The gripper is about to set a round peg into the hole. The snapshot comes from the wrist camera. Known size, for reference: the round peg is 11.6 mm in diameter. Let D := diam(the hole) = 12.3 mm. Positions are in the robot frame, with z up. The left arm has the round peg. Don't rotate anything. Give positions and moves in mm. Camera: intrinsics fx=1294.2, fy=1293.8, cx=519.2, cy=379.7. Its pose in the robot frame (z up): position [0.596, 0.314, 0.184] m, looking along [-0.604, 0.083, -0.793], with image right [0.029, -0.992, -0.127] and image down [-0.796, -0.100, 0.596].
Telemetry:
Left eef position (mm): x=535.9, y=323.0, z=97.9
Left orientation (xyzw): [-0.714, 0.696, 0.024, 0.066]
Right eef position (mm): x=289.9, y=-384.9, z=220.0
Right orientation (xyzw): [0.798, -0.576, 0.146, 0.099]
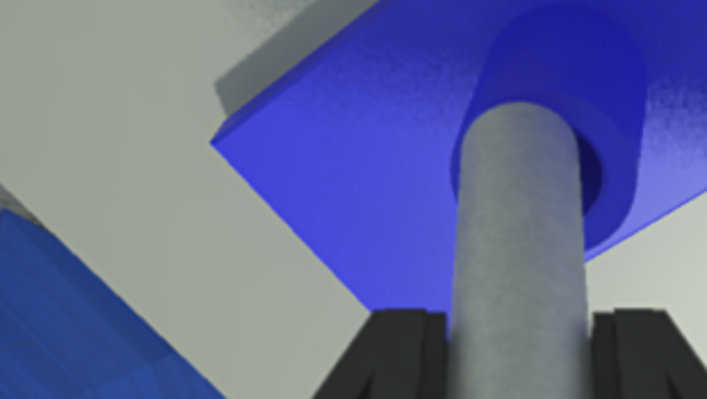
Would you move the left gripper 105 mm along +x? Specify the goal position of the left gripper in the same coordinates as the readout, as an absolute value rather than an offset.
x=640.9, y=323.0, z=97.9
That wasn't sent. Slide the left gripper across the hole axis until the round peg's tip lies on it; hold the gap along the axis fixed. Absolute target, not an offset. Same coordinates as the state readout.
x=531.7, y=320.8, z=97.9
